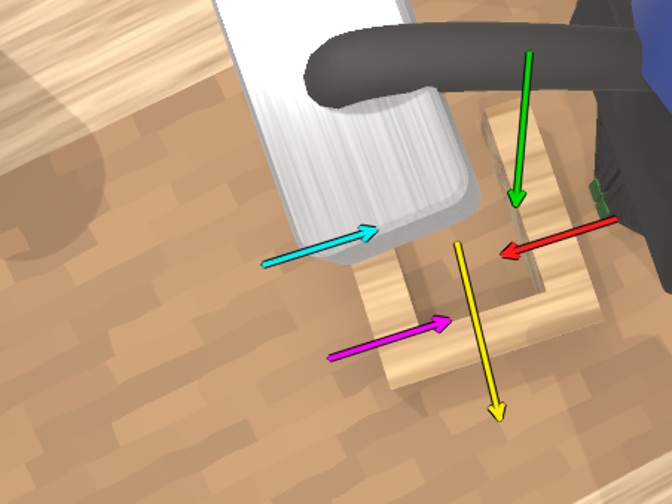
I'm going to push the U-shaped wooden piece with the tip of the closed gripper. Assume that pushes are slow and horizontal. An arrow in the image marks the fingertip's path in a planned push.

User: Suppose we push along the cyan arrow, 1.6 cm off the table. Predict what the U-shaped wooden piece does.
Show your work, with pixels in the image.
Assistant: The push goes from [264, 264] to [374, 230].
In the image, it goes mostly right.
The center of mass is at [464, 264].
The push's line passes above the center of mass.
Pushing right, above the center of mass, turns it clockwise.
Answer: It slides, and turns clockwise by about 5° (seen from above).
